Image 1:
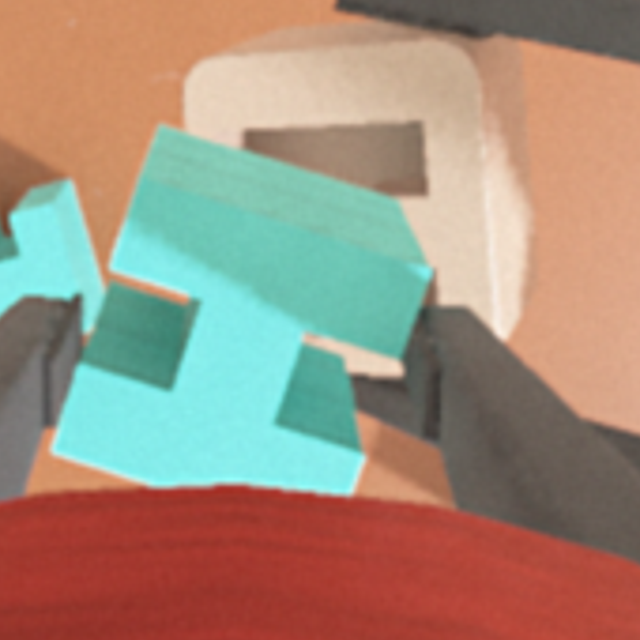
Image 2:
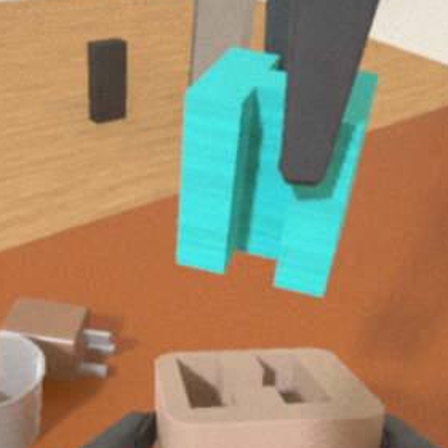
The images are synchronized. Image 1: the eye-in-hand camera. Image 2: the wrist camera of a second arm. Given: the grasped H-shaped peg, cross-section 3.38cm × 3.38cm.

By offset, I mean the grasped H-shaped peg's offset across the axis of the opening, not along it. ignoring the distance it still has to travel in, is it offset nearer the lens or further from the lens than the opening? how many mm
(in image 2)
further from the lens, 1.2 mm
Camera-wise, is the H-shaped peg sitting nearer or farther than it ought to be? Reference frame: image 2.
farther
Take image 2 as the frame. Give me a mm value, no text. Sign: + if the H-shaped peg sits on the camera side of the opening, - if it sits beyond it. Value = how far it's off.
-1.2
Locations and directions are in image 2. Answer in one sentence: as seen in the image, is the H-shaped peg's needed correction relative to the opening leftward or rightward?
Its needed correction is leftward.
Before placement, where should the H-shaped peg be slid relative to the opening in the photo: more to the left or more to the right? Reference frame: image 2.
It should be slid more to the left.
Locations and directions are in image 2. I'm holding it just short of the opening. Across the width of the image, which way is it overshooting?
To the right.
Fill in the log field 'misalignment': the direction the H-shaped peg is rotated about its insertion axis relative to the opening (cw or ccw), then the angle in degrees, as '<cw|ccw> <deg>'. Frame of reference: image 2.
cw 24
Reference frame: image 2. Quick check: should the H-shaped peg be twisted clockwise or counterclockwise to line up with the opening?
counterclockwise
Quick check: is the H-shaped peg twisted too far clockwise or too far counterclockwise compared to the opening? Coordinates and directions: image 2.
clockwise
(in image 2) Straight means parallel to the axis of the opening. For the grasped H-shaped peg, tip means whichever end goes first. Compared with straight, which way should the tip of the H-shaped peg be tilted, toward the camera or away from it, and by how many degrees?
Toward the camera, 20°
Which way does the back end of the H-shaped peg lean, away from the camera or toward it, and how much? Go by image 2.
Toward the camera, 20 degrees.
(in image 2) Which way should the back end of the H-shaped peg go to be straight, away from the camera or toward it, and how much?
Away from the camera, 20 degrees.
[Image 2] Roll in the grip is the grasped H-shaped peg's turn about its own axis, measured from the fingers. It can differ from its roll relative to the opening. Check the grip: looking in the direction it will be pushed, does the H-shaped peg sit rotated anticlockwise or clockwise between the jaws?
It sits rotated clockwise between the jaws.
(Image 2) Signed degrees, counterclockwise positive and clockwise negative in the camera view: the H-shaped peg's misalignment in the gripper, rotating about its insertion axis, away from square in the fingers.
-17°
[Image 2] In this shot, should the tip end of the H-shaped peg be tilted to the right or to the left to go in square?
It should be tilted to the right.
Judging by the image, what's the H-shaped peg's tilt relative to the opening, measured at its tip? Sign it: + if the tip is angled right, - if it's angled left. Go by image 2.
-5°
